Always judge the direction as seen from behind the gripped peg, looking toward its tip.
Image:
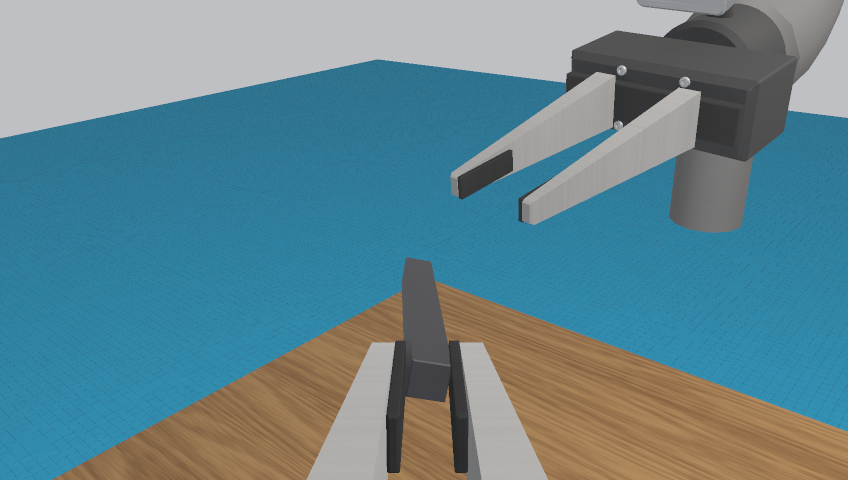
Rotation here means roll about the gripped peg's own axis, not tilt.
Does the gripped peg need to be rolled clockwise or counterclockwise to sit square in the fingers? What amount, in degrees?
10.3 degrees counterclockwise
